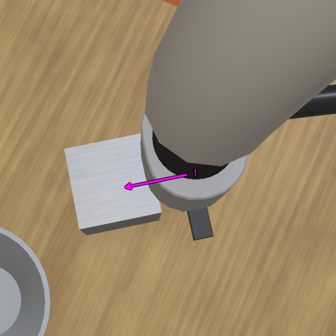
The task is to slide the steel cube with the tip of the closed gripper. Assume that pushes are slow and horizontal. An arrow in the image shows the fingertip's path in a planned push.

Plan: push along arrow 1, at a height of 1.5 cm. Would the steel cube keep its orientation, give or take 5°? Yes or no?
Yes
